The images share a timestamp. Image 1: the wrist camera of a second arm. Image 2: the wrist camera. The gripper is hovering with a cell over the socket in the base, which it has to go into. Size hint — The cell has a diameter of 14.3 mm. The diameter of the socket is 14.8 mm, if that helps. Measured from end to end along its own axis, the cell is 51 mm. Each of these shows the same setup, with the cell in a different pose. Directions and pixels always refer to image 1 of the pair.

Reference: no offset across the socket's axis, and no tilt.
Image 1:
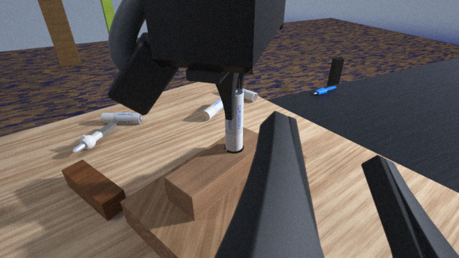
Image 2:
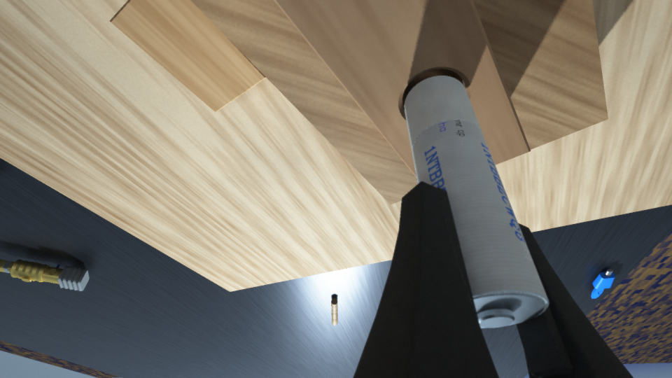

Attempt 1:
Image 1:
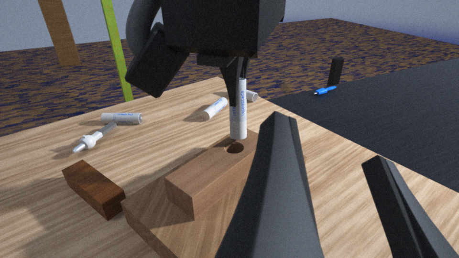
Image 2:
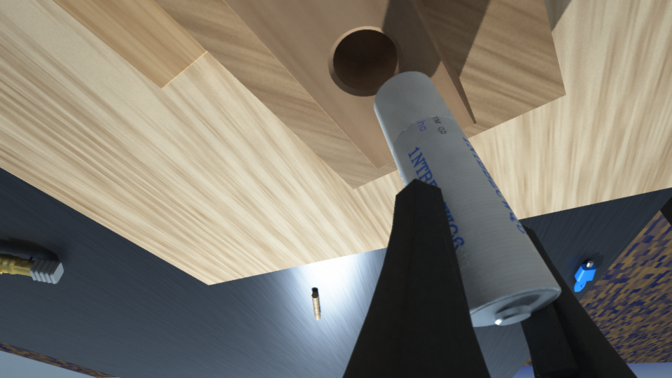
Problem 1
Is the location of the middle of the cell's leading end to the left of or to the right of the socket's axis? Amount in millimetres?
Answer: 3.7 mm right
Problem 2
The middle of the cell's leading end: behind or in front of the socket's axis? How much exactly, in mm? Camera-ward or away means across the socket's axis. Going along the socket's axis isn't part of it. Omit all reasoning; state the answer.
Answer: 10.3 mm behind
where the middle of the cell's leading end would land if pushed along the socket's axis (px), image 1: (238, 140)
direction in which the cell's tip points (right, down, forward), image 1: [0.03, 0.94, 0.35]
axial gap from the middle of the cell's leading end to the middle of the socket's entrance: 4.0 mm

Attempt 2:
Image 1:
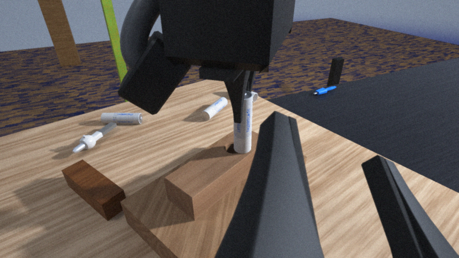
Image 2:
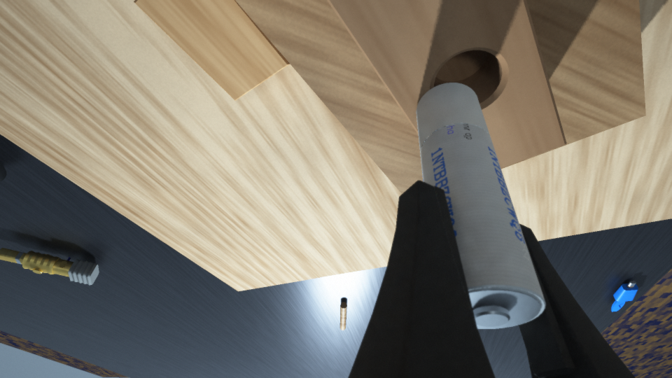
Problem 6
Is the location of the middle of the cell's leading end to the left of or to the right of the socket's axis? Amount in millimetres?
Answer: 7.1 mm right
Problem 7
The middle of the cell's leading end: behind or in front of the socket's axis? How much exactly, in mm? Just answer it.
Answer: 1.6 mm in front
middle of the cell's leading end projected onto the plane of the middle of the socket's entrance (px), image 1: (242, 148)
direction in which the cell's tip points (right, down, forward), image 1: [0.02, 0.82, 0.57]
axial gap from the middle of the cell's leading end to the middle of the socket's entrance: 0.5 mm

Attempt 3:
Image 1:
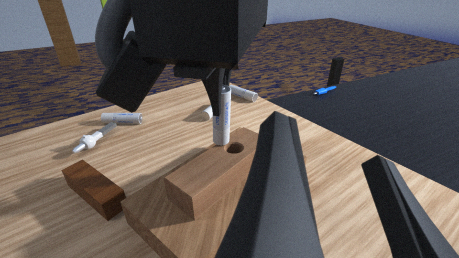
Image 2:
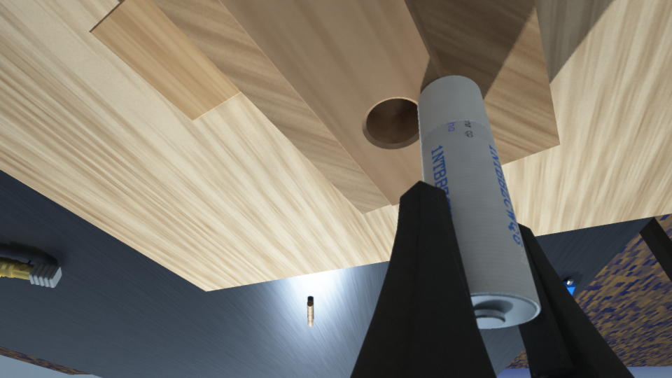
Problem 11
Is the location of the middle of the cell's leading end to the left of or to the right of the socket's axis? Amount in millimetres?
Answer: 10.9 mm left
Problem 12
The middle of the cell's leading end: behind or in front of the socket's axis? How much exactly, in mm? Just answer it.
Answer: 8.9 mm behind
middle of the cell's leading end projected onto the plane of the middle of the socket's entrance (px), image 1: (221, 141)
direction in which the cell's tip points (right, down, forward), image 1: [-0.03, 0.80, 0.59]
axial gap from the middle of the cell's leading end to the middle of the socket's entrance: 1.4 mm

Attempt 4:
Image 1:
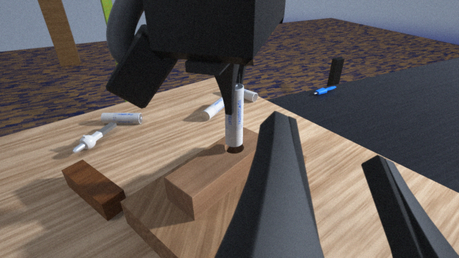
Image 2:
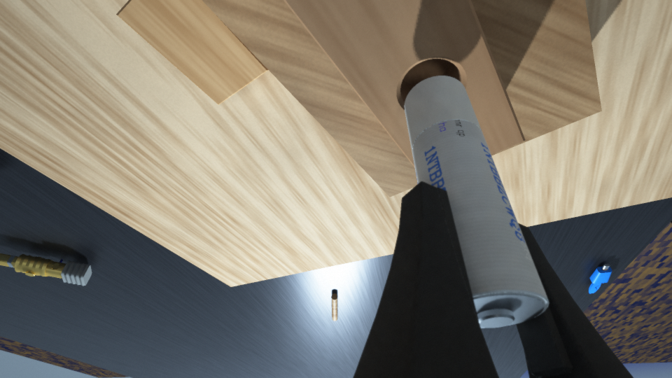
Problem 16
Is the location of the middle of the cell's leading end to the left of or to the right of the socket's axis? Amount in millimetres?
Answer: 0.0 mm
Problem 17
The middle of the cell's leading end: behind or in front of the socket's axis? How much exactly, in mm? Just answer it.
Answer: 0.0 mm
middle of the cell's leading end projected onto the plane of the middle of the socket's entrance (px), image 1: (234, 147)
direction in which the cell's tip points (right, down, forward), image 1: [0.01, 0.85, 0.53]
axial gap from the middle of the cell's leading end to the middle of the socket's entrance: 5.3 mm

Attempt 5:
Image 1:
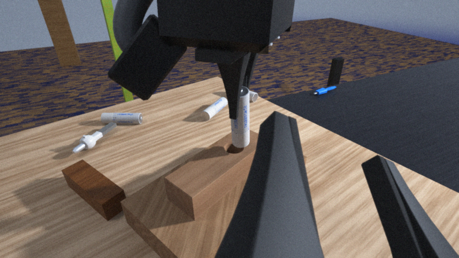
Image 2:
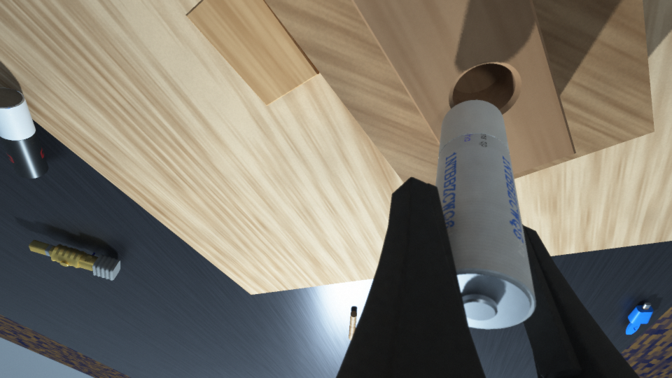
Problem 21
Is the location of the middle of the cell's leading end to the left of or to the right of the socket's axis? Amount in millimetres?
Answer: 5.6 mm right
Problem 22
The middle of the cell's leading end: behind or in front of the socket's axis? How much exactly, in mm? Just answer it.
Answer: 1.3 mm in front
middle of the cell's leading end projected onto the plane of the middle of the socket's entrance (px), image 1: (240, 148)
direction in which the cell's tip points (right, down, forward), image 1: [0.05, 0.73, 0.68]
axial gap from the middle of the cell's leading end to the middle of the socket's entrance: 6.9 mm
